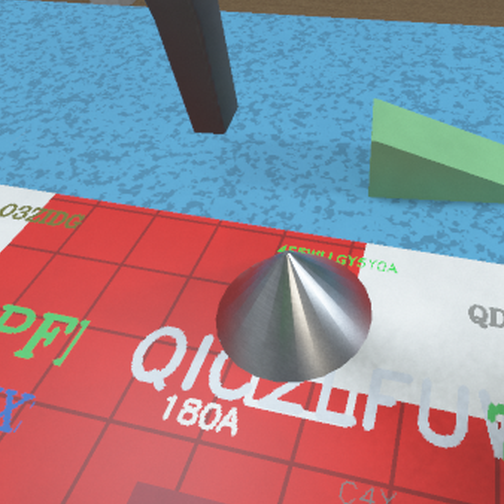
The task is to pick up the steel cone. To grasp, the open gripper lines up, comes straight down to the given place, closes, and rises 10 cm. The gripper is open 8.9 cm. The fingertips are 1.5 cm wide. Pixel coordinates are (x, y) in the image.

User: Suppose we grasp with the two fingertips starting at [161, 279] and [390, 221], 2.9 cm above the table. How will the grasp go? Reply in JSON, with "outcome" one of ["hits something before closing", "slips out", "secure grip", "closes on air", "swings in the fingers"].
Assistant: {"outcome": "slips out"}
